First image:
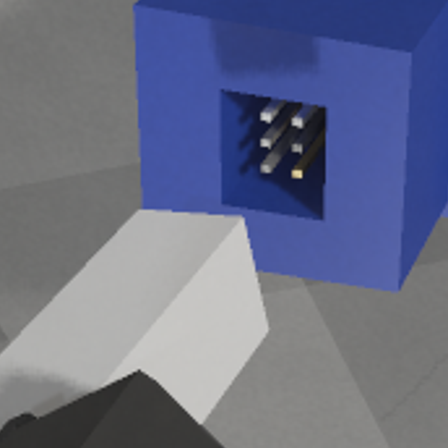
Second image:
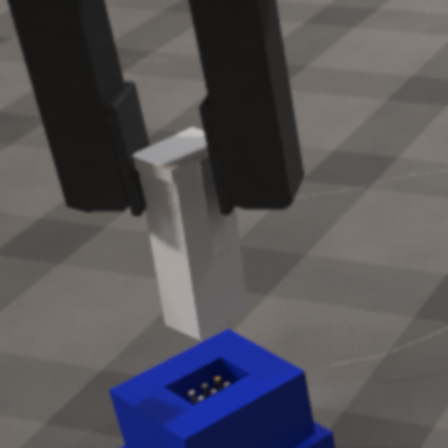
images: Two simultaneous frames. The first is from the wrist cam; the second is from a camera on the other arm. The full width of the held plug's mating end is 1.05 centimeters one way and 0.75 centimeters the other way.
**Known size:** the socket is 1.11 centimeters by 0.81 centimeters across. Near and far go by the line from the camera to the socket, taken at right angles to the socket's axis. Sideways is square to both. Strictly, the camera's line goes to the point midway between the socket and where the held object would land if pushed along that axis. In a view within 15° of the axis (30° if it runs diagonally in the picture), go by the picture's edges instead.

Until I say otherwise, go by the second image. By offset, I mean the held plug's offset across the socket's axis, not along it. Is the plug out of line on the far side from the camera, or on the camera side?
On the far side from the camera, 1.2 mm.
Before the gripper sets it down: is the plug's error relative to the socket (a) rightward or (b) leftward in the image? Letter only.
a
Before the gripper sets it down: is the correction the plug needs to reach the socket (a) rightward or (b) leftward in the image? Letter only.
b
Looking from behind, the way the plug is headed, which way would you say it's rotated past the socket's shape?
Counterclockwise.
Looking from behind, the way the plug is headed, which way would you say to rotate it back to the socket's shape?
Clockwise.
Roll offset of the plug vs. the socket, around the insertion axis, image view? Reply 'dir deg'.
ccw 9
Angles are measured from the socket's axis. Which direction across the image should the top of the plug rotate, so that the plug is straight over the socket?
Left
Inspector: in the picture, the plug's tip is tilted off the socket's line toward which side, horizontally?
Left
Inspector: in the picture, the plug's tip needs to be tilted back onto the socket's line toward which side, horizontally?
Right
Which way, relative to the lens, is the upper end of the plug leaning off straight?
Toward the lens
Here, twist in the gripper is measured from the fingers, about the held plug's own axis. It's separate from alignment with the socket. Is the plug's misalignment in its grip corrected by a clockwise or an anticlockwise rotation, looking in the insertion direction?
Anticlockwise
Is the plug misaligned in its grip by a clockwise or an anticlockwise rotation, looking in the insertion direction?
Clockwise
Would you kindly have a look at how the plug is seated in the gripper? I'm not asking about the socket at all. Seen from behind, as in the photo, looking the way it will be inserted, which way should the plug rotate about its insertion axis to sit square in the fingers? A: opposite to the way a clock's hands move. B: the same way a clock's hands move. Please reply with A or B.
A
